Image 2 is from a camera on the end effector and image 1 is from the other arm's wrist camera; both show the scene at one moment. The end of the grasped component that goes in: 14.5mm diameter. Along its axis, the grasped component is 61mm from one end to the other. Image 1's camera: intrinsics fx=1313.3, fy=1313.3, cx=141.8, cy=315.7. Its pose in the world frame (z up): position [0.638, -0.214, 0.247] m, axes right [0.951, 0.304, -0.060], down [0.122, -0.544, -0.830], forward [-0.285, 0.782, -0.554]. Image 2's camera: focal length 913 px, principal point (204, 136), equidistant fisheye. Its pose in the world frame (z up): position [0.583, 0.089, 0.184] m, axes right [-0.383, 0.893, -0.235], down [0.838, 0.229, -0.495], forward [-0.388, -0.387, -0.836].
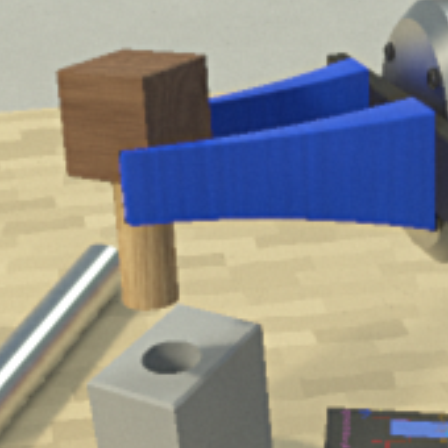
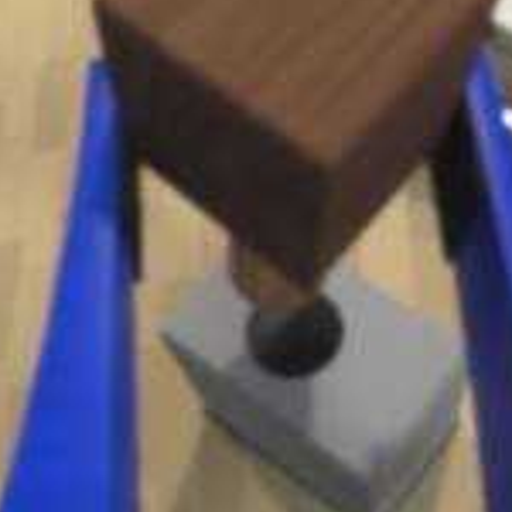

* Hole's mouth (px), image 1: (171, 357)
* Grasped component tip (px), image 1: (151, 299)
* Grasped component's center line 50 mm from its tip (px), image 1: (135, 107)
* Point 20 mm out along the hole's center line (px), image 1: (162, 292)
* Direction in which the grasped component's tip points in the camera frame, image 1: [0.08, 0.92, 0.37]
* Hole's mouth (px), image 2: (294, 331)
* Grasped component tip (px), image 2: (277, 264)
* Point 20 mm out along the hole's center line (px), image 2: (279, 280)
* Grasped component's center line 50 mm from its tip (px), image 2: (297, 59)
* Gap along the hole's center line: 18 mm
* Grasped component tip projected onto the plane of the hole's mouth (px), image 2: (291, 313)
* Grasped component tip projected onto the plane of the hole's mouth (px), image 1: (159, 359)
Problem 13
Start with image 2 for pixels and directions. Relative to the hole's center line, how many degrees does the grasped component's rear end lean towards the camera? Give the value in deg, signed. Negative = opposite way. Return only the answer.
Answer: 5
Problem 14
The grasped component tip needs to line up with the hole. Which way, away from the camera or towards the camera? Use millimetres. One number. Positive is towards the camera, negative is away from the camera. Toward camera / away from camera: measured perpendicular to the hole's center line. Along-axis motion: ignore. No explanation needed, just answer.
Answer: 3
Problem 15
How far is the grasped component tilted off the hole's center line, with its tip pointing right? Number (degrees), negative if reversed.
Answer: -8
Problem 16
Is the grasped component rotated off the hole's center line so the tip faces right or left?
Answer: Left
